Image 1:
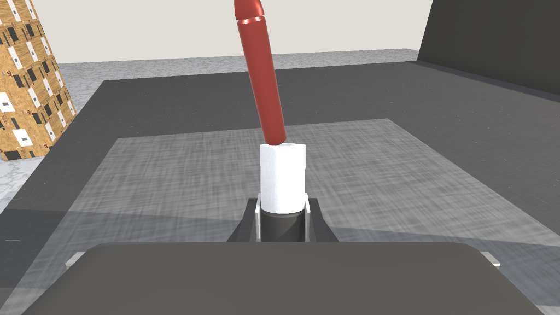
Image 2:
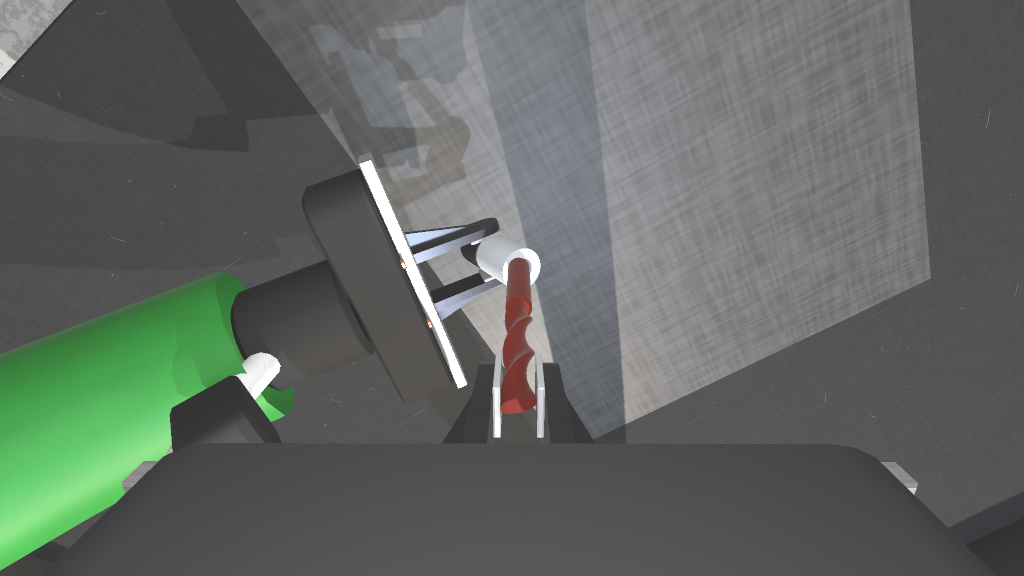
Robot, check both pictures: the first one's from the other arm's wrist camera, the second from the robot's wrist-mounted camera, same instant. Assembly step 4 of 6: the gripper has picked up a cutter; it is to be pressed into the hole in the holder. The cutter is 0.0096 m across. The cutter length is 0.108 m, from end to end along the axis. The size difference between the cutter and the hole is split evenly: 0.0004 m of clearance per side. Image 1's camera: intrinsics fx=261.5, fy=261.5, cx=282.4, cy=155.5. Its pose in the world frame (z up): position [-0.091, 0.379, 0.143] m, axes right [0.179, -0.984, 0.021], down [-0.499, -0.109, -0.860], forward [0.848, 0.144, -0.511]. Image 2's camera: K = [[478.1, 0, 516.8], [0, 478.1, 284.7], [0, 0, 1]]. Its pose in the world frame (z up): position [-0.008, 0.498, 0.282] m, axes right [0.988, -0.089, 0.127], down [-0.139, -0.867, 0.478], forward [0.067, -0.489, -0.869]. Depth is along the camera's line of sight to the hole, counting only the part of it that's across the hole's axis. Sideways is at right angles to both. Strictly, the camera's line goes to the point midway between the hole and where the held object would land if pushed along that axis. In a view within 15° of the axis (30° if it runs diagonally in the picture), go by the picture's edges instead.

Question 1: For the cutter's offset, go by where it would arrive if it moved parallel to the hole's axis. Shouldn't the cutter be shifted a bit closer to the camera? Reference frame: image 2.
No
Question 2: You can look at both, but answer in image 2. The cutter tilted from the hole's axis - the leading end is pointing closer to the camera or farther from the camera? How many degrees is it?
Farther, 26 deg
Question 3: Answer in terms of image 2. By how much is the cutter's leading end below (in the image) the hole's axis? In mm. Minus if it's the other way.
0
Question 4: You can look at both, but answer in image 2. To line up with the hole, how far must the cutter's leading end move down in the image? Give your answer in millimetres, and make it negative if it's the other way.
0
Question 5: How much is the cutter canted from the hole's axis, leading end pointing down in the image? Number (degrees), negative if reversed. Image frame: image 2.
-16
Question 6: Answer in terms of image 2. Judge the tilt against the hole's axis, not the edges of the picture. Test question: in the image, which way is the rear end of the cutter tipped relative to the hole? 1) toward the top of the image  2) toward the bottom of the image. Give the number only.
2
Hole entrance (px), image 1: (282,145)
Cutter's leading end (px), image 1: (276,140)
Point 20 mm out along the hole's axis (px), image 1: (282,99)
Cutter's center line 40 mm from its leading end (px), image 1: (256,44)
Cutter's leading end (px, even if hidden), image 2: (518,267)
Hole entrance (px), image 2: (521,269)
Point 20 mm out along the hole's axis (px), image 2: (545,282)
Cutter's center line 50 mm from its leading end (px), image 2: (518,310)
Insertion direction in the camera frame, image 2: [-0.49, -0.30, 0.81]
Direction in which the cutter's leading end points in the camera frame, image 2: [0.00, -0.34, 0.94]
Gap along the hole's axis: 2 mm
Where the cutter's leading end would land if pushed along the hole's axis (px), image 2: (516,265)
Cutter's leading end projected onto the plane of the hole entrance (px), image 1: (276,145)
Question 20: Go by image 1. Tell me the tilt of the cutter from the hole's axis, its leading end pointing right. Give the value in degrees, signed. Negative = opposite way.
10
